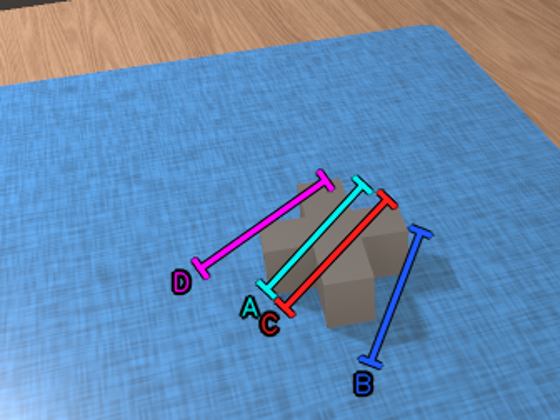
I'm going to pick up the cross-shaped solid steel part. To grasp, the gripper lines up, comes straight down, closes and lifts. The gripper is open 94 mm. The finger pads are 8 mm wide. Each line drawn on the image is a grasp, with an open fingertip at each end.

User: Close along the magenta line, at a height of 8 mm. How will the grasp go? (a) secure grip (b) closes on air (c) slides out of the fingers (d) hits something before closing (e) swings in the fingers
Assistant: b
